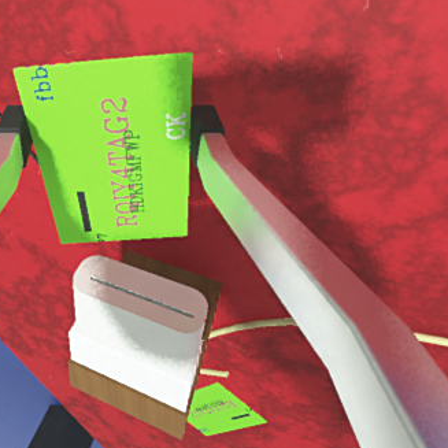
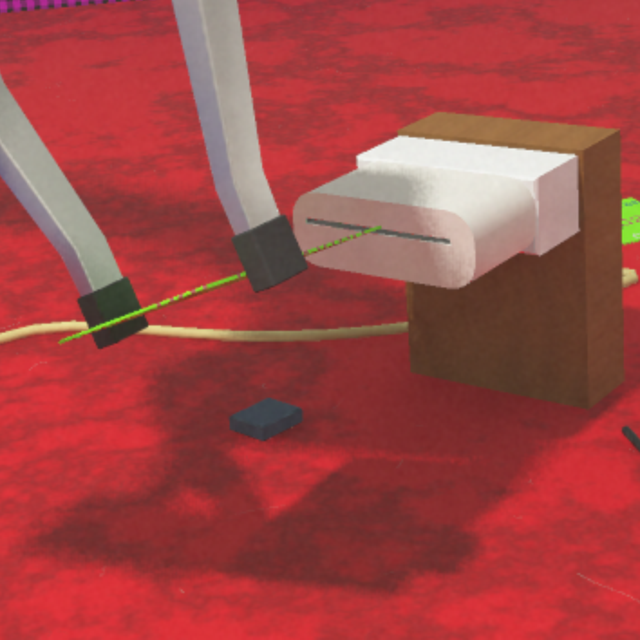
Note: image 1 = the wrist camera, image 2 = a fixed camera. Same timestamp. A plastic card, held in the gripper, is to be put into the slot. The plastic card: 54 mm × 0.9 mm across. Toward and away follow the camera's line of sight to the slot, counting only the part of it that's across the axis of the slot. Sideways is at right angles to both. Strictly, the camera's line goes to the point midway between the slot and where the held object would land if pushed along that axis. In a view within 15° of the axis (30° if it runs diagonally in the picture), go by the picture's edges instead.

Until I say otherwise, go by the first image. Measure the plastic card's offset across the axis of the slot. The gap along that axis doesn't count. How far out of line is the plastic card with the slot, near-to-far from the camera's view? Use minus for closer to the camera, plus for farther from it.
-5.1 mm
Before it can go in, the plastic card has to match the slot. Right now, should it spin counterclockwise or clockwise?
clockwise
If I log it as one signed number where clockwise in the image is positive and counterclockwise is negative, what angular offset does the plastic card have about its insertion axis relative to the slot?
-24°
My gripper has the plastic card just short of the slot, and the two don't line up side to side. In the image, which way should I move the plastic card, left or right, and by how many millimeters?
Right, 8.6 mm
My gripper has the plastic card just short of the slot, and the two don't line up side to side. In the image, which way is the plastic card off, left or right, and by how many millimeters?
Left, 8.6 mm
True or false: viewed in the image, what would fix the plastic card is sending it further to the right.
True
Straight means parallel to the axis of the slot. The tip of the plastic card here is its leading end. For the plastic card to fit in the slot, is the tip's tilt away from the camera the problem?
Yes
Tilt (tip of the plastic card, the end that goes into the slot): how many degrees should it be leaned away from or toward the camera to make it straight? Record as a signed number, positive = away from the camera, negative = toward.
-6°
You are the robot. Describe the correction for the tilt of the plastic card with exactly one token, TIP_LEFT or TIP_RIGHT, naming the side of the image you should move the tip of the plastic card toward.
TIP_LEFT
